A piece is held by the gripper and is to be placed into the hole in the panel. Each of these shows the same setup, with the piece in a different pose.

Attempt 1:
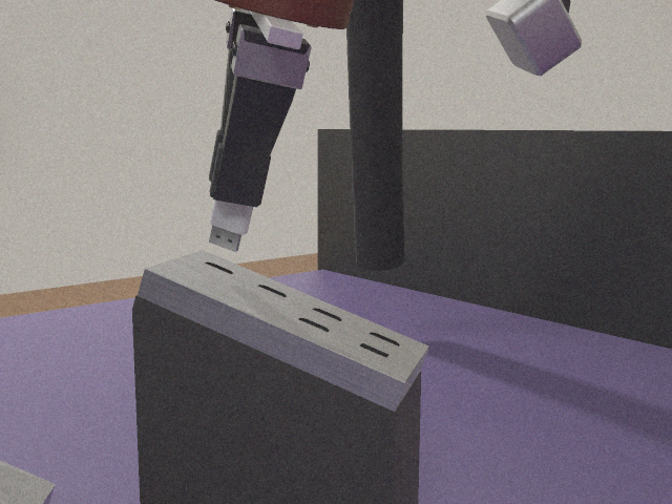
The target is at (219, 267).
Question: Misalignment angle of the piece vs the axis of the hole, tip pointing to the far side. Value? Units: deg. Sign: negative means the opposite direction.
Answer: 3
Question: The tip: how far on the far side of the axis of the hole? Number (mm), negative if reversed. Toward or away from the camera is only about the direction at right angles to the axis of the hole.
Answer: -2
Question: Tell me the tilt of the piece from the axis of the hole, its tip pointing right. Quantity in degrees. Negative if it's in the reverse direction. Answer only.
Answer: 4
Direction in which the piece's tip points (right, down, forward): [-0.25, 0.92, 0.30]

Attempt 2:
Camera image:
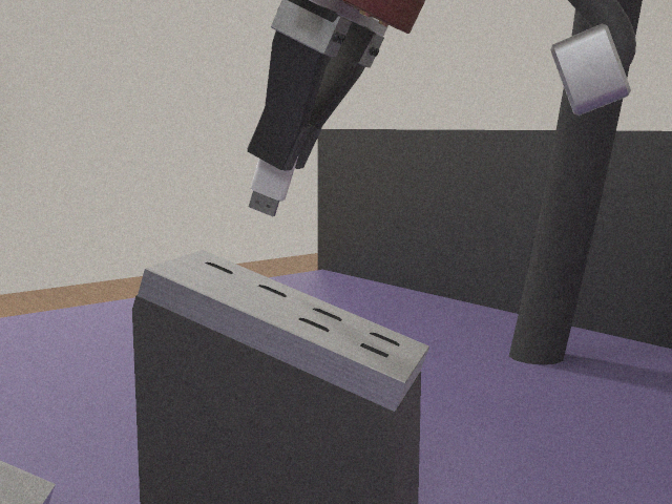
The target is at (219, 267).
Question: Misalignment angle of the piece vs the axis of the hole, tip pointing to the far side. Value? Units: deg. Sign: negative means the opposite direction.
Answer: 1
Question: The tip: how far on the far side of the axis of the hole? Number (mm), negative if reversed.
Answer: 29
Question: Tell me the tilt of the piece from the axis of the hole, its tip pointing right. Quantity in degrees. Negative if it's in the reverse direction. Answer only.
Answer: 0
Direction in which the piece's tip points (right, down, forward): [-0.31, 0.92, 0.26]

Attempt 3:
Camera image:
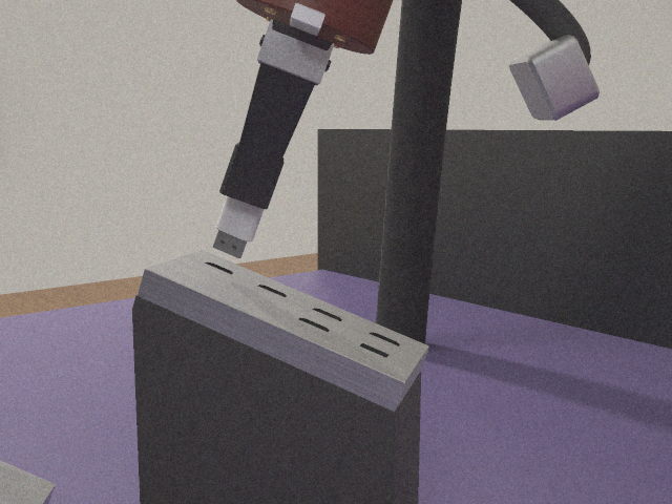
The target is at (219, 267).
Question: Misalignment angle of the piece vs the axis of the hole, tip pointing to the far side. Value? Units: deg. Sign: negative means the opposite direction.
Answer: -6
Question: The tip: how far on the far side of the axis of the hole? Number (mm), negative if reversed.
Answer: -3
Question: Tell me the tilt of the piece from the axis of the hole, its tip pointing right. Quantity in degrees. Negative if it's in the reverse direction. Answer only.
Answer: -3
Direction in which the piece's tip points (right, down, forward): [-0.35, 0.93, 0.15]

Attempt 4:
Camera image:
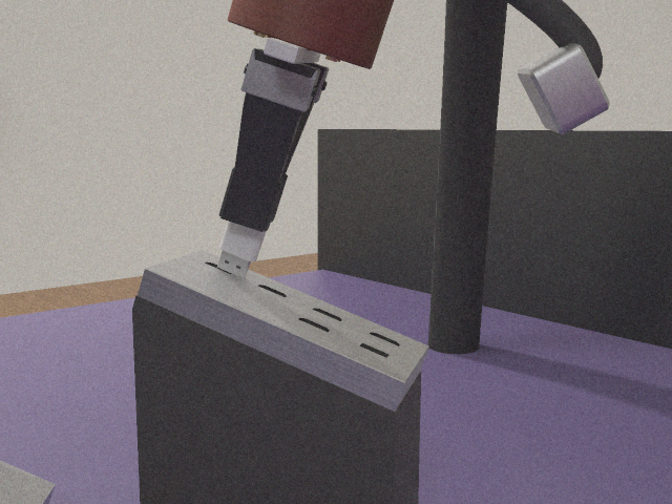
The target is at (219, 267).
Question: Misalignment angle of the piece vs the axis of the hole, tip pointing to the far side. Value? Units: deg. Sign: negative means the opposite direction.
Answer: -2
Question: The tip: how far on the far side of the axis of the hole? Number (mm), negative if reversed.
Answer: -2
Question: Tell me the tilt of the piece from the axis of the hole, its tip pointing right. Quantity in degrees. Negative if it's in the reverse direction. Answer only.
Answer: -1
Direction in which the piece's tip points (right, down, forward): [-0.33, 0.92, 0.20]

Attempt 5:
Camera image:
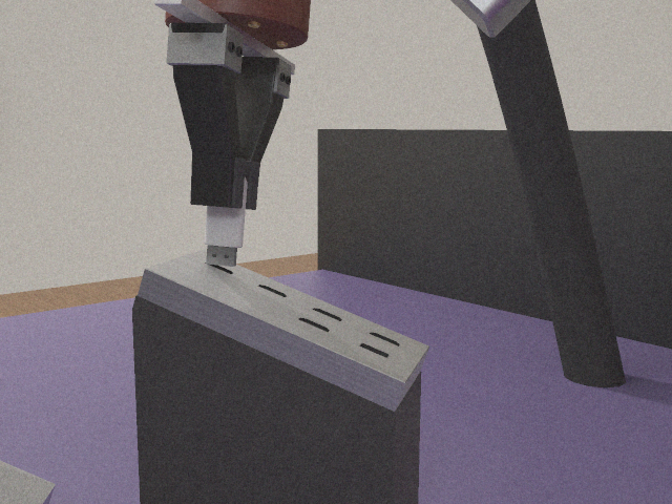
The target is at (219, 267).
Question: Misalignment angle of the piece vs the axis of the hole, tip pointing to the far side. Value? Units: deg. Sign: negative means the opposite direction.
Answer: -14
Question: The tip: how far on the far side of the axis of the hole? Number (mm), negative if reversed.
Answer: -2
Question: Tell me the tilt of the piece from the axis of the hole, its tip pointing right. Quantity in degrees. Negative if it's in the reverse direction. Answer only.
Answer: 12
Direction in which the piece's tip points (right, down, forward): [-0.08, 1.00, 0.04]

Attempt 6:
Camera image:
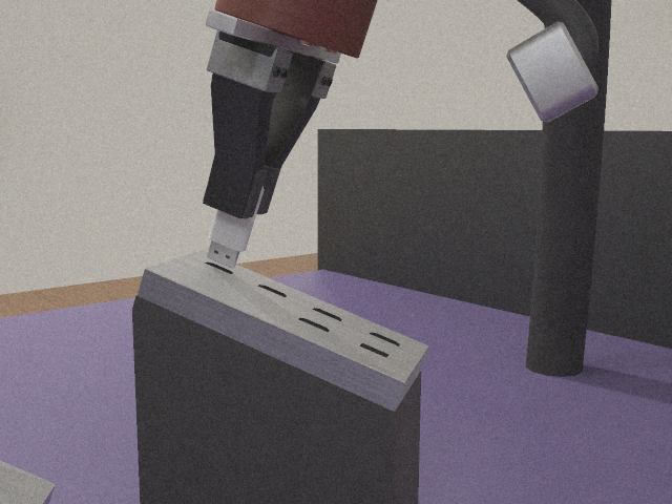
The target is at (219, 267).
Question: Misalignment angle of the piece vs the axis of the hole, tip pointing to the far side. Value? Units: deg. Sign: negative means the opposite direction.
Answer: 0
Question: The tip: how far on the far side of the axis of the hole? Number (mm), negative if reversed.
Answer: 0
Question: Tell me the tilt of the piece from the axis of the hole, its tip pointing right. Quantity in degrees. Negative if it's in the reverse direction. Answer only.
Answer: 0
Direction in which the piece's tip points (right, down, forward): [-0.31, 0.92, 0.25]

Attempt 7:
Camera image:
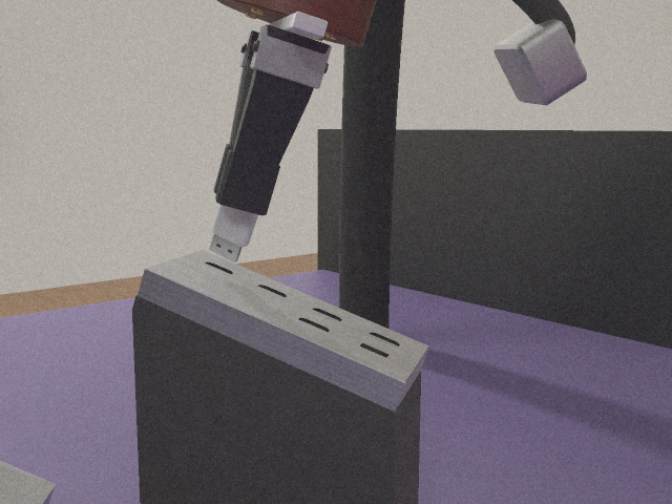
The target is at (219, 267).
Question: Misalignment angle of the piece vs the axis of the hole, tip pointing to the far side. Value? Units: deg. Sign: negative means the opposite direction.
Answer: 6
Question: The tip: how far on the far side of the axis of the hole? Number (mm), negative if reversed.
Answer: -4
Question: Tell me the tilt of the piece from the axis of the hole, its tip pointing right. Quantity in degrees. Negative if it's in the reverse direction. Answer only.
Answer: -1
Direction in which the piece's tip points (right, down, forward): [-0.34, 0.88, 0.35]

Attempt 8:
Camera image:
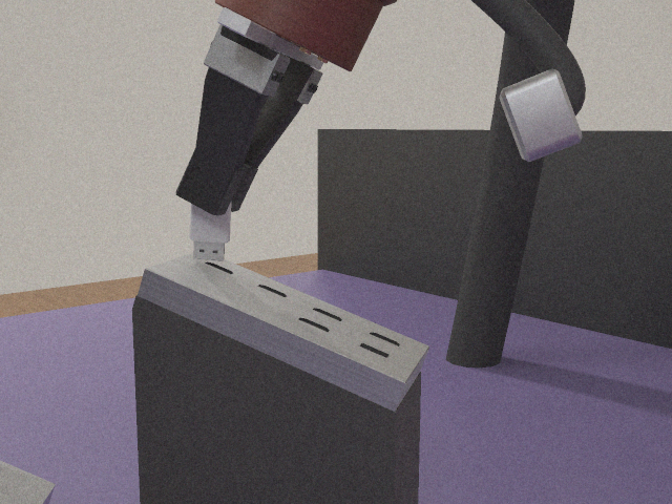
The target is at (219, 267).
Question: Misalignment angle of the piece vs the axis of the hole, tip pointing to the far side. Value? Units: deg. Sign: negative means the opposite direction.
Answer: 1
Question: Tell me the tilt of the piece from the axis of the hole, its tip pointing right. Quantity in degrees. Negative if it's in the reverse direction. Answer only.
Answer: 14
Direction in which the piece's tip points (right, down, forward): [-0.08, 0.95, 0.30]
